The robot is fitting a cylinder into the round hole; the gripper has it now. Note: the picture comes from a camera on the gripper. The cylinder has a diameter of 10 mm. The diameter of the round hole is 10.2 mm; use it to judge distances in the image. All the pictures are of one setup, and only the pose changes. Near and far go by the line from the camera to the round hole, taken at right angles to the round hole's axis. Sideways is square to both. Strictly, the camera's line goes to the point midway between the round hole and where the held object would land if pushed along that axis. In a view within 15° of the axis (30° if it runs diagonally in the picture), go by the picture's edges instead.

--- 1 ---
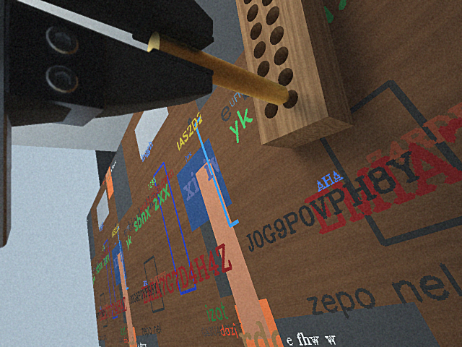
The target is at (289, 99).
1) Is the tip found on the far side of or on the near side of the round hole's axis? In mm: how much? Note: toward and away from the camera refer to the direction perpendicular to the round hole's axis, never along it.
0 mm

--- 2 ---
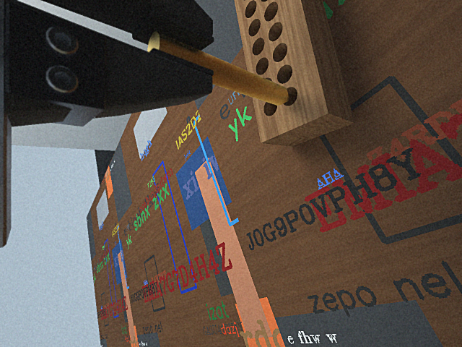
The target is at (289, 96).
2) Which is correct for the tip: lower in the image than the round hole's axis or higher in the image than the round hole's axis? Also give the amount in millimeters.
Lower, 1 mm
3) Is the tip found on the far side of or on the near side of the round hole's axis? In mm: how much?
0 mm

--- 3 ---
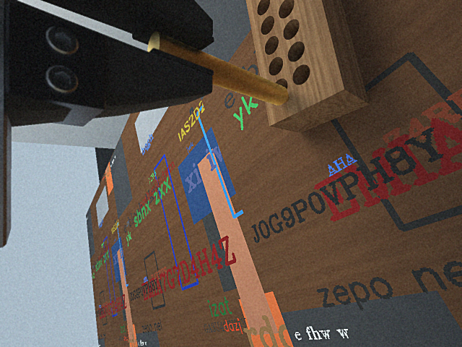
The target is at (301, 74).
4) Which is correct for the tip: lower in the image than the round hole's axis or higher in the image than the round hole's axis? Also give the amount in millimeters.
Lower, 13 mm
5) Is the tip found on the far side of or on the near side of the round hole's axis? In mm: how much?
Far side, 2 mm

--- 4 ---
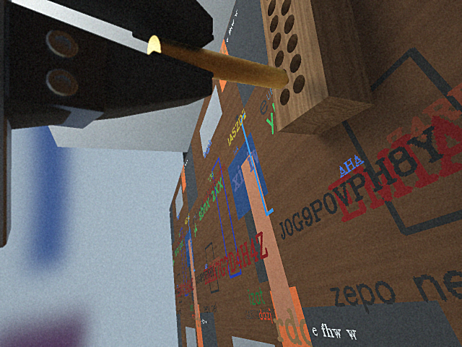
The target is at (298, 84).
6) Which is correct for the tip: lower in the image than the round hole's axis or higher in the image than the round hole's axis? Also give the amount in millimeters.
Higher, 1 mm
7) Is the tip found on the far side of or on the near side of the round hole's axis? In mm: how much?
Near side, 1 mm
